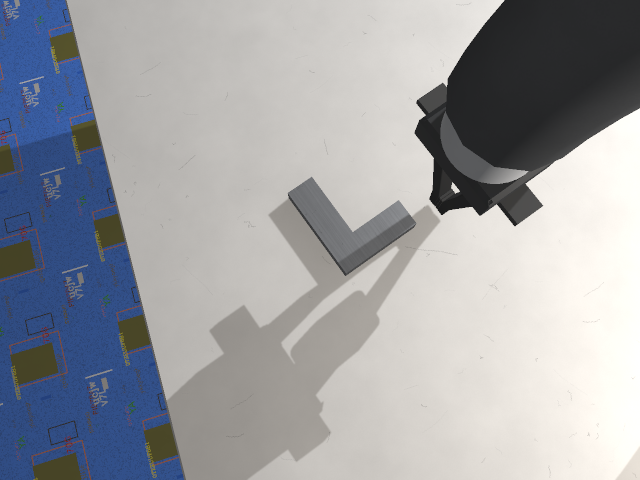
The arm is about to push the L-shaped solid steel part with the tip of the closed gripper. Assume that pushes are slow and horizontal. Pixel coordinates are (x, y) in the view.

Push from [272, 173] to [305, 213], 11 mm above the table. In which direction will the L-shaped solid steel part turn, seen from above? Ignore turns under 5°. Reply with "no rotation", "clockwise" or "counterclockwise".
counterclockwise
